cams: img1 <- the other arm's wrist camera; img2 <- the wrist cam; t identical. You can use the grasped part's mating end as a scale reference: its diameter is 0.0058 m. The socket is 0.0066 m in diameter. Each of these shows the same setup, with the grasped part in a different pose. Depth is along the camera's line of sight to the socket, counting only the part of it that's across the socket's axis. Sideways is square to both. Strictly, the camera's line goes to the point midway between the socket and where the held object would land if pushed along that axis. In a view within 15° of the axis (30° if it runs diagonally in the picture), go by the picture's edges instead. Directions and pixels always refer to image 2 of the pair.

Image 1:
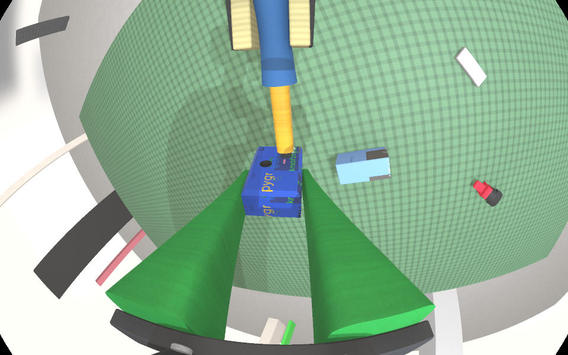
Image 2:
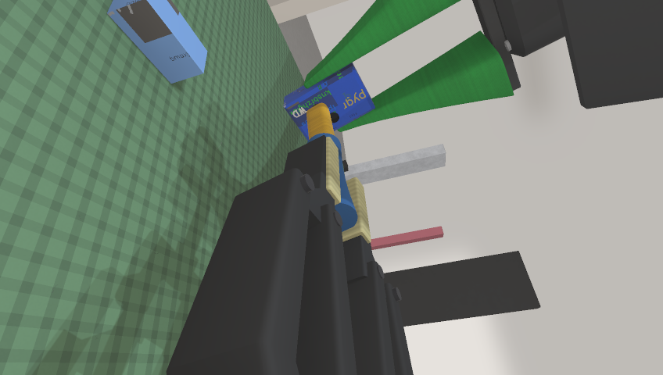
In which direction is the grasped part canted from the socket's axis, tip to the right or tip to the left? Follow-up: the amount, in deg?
left, 1°
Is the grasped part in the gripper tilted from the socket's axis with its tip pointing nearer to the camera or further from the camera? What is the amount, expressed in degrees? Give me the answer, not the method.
nearer, 3°
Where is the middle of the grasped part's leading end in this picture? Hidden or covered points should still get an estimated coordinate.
[317, 108]
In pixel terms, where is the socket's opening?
[333, 117]
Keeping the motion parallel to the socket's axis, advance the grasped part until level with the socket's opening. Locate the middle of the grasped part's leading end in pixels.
[316, 106]
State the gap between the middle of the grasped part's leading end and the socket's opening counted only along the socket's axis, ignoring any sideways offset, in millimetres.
2.6 mm

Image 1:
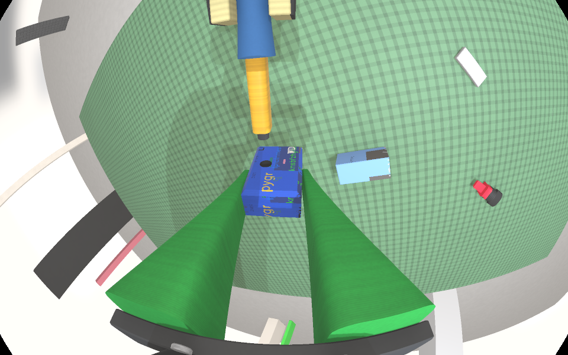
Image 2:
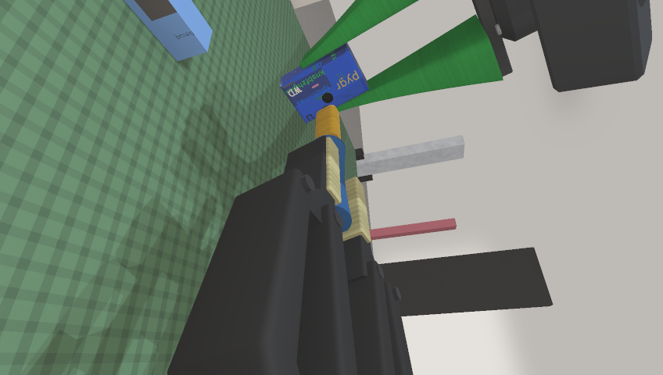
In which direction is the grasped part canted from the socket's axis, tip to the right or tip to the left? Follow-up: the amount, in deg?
0°
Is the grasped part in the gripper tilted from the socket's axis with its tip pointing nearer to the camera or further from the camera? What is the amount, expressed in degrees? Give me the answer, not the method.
0°
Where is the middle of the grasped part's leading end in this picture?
[327, 110]
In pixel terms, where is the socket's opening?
[327, 97]
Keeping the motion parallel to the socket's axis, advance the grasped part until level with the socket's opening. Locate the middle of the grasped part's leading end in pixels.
[327, 97]
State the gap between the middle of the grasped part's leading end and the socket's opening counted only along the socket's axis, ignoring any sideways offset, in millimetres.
15.6 mm

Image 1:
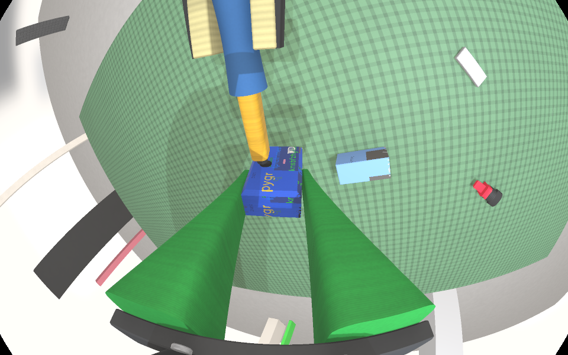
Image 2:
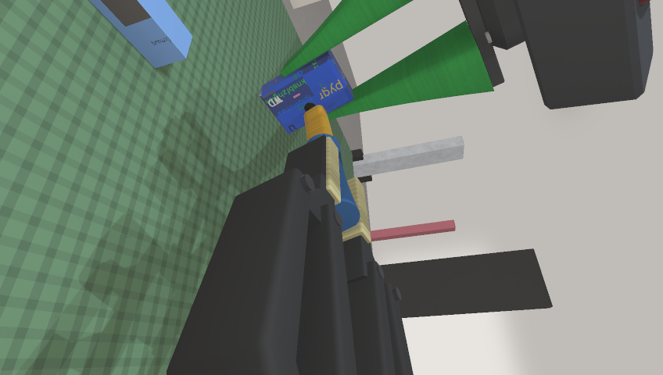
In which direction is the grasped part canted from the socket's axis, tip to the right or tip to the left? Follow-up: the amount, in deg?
left, 7°
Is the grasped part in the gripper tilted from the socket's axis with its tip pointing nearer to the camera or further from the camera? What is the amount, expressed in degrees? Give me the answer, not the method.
further, 2°
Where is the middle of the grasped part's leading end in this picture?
[314, 110]
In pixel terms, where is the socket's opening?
[310, 108]
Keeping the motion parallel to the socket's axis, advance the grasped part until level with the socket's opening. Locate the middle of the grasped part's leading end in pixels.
[314, 108]
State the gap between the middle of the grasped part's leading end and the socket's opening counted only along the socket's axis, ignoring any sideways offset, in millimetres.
3.1 mm

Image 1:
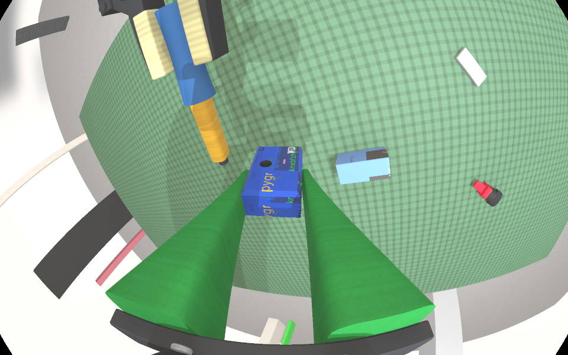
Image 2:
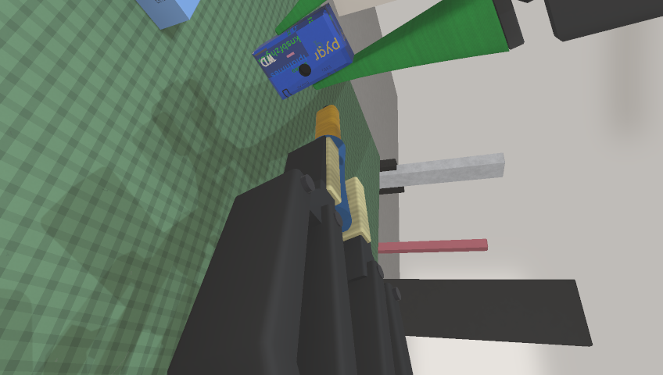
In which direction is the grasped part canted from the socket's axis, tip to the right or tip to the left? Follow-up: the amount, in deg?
left, 8°
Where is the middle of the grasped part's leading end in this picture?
[327, 110]
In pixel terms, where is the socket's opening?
[304, 70]
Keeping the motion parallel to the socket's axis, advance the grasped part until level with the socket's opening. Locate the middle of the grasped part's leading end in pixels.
[327, 109]
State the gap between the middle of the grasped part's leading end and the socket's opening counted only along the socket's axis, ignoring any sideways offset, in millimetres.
0.5 mm

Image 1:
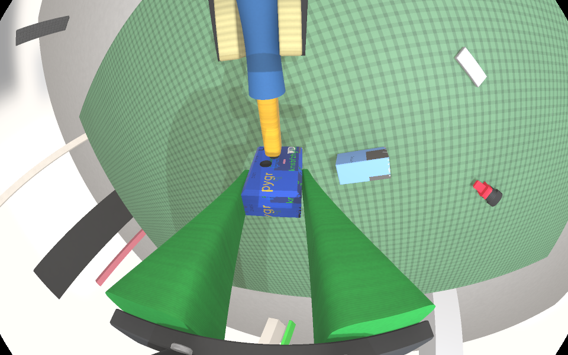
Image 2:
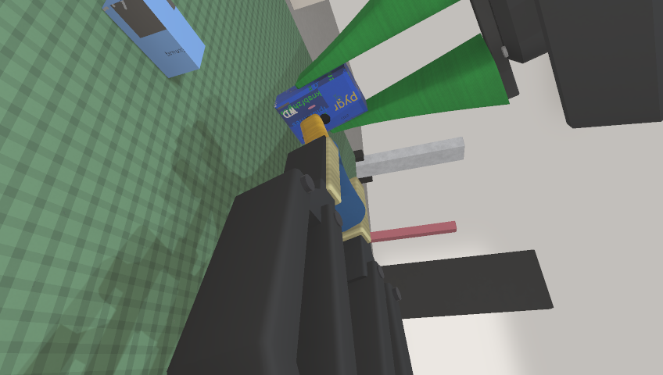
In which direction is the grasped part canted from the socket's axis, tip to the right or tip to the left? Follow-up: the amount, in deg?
left, 10°
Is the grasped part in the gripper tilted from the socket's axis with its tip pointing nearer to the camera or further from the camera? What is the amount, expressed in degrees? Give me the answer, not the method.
further, 6°
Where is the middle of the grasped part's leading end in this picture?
[310, 120]
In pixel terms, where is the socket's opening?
[324, 119]
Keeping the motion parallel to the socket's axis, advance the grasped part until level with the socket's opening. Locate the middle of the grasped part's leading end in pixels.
[310, 119]
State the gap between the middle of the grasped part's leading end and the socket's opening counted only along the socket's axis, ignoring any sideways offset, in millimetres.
0.7 mm

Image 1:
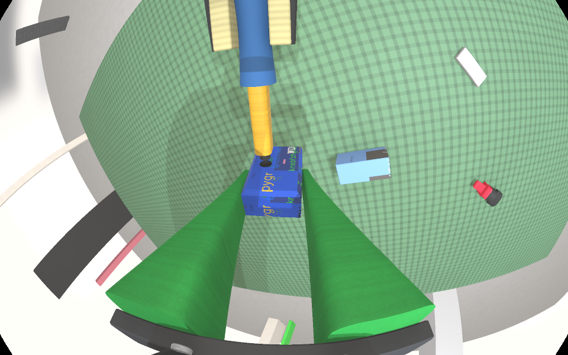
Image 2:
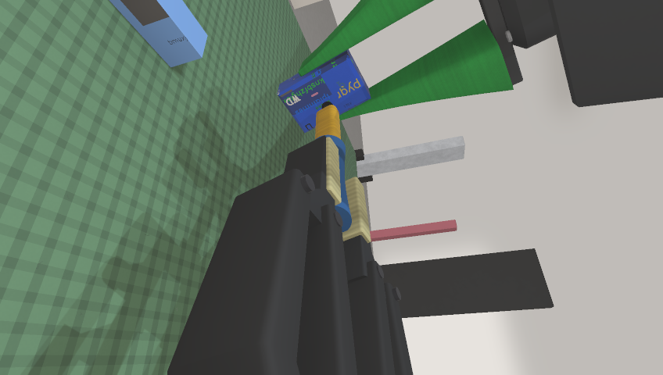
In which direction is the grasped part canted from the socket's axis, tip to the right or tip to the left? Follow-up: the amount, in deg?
0°
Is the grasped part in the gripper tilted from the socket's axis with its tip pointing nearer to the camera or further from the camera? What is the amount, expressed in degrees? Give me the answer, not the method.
0°
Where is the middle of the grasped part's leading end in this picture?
[327, 110]
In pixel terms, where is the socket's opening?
[327, 106]
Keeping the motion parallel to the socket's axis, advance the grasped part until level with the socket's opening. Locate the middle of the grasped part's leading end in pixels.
[327, 106]
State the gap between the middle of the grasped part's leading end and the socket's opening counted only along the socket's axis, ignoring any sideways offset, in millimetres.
3.8 mm
